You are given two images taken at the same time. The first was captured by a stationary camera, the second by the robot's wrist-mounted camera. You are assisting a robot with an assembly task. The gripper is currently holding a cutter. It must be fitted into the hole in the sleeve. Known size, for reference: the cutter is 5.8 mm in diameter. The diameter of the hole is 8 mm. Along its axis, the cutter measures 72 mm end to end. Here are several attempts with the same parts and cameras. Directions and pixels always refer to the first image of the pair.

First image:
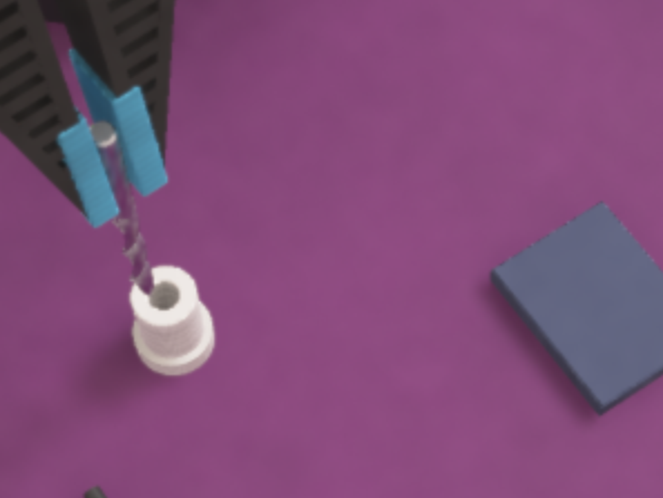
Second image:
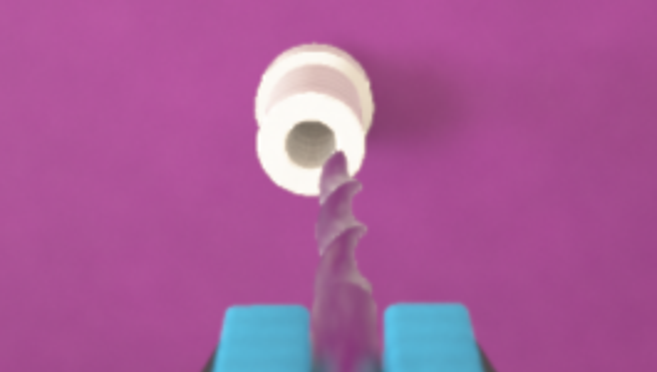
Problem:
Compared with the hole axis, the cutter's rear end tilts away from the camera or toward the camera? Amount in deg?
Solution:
Toward, 3 deg
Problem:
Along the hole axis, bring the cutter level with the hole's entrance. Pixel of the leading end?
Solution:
(149, 304)

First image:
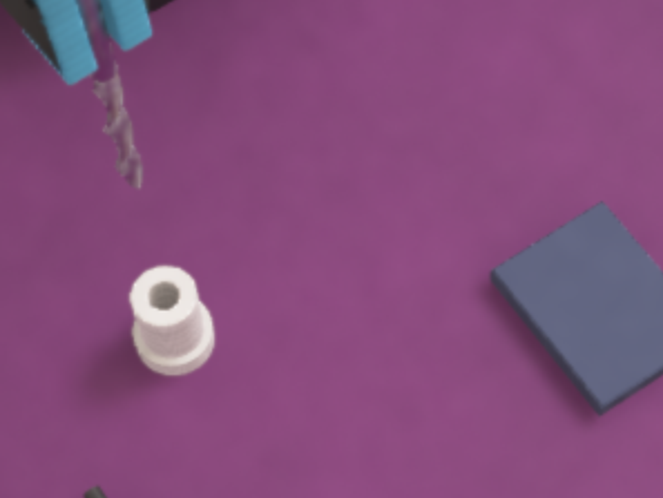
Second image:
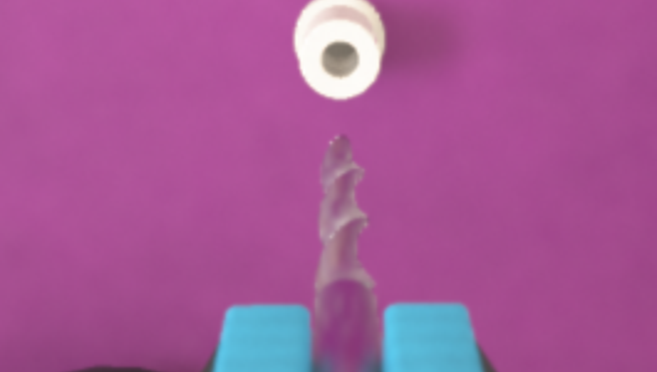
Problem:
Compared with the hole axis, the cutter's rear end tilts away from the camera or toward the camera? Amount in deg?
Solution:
0 deg
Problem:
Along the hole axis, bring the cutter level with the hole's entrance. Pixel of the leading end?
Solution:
(163, 295)

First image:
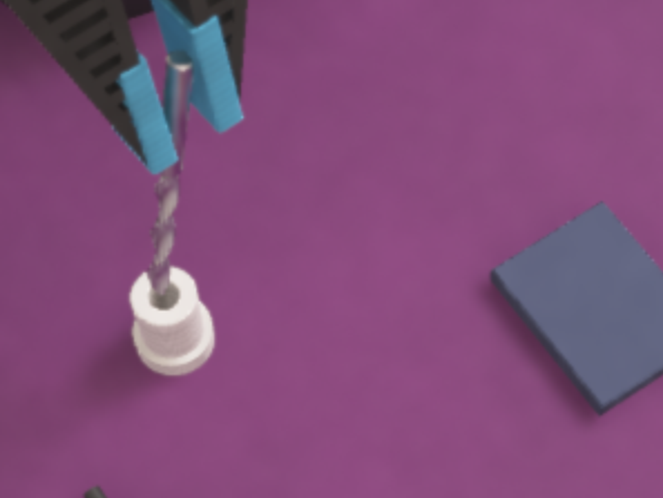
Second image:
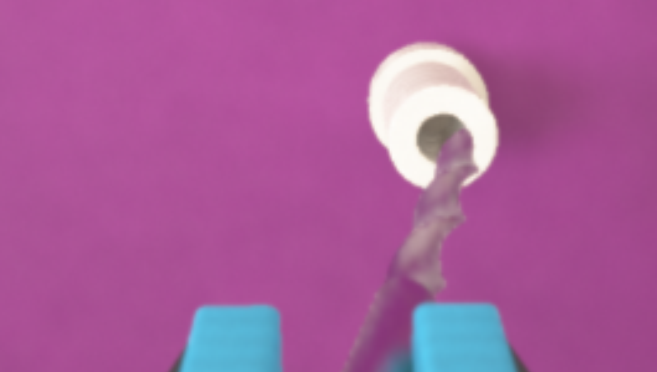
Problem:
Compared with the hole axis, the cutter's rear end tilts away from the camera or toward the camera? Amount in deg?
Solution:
Away, 10 deg
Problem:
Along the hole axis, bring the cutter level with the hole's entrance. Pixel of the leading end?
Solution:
(161, 304)

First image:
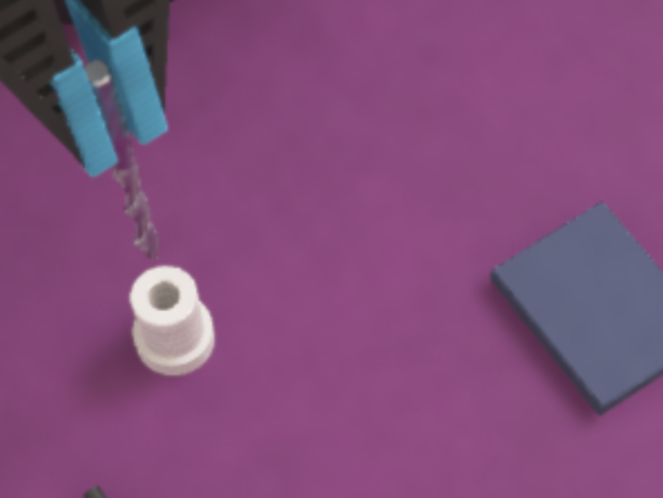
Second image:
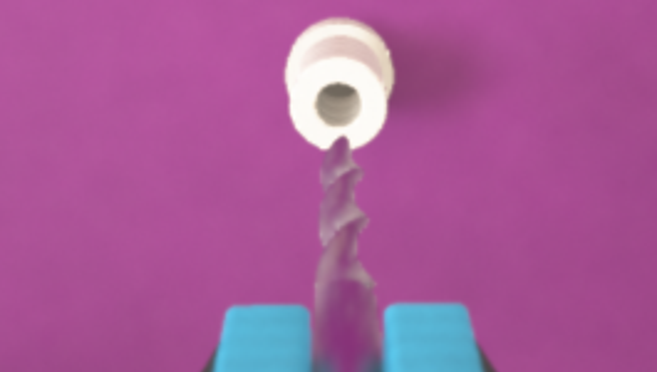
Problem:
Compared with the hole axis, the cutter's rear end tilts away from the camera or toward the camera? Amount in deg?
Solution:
0 deg
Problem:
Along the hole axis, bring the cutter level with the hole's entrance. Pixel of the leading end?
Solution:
(161, 297)

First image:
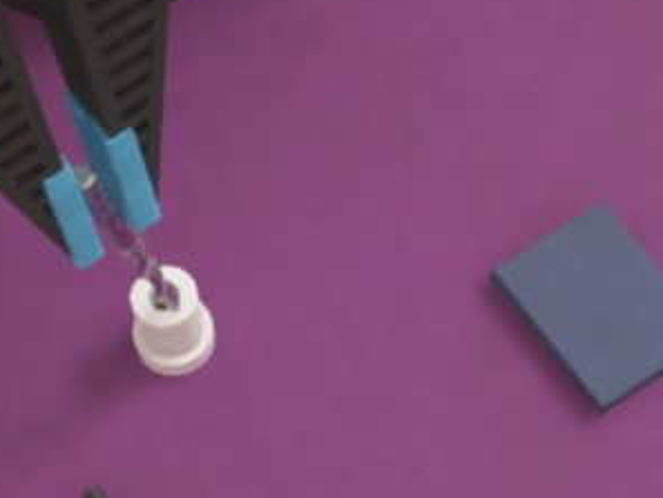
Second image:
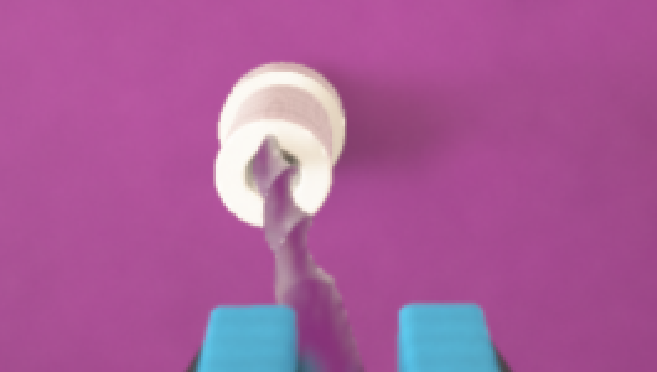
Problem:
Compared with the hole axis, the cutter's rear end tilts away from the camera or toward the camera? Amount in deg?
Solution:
Toward, 3 deg
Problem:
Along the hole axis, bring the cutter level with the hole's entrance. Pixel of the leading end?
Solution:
(172, 305)
